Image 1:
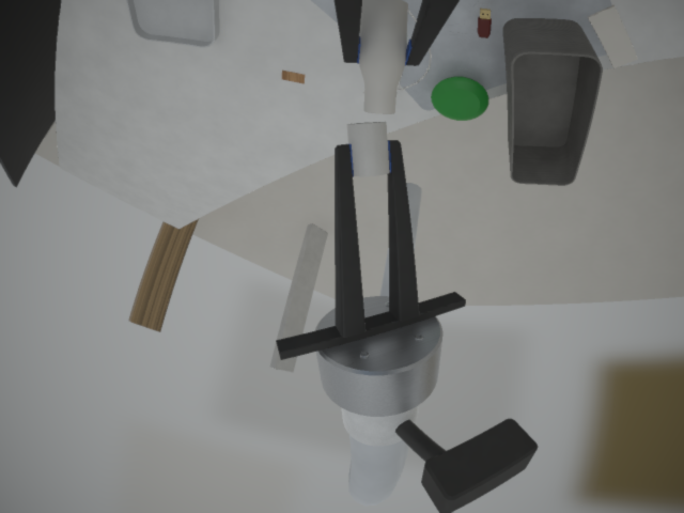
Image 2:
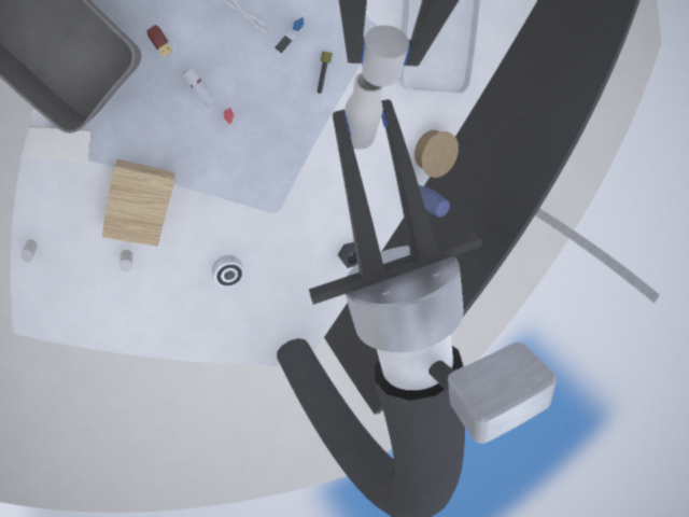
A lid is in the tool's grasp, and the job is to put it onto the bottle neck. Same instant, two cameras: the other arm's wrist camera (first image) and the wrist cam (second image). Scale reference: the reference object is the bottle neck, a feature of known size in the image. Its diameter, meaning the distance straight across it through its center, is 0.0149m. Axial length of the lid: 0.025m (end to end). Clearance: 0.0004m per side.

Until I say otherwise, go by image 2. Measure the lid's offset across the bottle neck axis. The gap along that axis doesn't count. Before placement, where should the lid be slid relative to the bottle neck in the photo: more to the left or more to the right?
It should be slid more to the left.
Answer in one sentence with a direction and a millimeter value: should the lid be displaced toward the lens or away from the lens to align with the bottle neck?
It should be displaced 4.0 mm toward the lens.
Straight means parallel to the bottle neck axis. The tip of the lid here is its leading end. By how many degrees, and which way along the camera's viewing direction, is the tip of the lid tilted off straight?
10° away from the camera
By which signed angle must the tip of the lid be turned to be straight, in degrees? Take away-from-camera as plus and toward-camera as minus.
-10°
